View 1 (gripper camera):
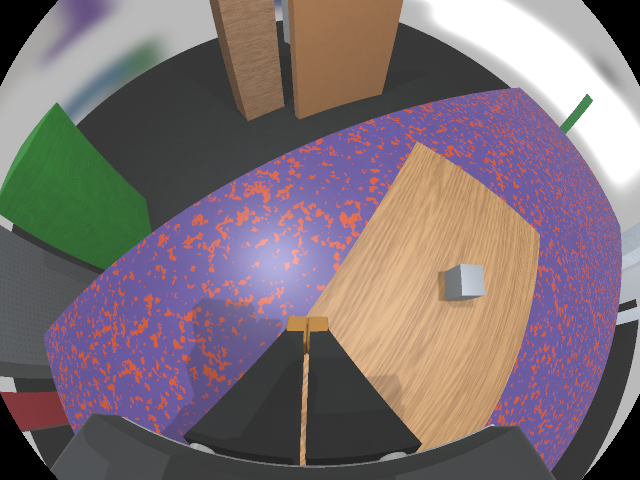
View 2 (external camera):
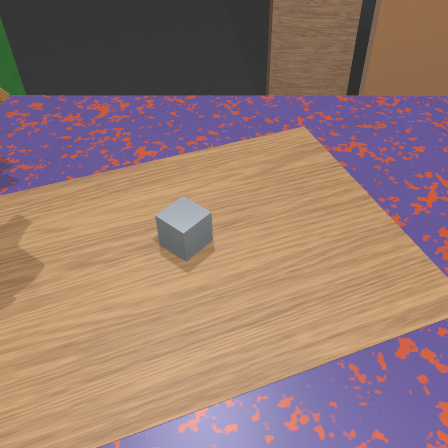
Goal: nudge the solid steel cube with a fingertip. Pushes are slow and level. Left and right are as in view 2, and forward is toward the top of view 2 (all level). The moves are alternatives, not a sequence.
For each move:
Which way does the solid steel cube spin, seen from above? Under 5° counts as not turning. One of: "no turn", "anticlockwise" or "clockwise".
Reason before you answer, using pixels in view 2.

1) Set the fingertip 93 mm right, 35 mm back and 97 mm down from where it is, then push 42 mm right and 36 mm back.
Center of mass: (184, 228)
Path: (125, 210) to (167, 238)
Looking along the push, its line passes 11 mm right of the center of mass.
Pushing on the right turns it counterclockwise.
Answer: anticlockwise

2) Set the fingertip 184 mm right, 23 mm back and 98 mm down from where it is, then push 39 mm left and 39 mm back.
Center of mass: (184, 228)
Path: (225, 201) to (180, 231)
Looking along the push, its line passes 9 mm right of the center of mass.
Pushing on the right turns it counterclockwise.
Answer: anticlockwise

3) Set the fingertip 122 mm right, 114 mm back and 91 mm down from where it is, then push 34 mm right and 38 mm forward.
Center of mass: (184, 228)
Path: (146, 271) to (191, 236)
Looking along the push, its line passes 8 mm right of the center of mass.
Pushing on the right turns it counterclockwise.
Answer: anticlockwise
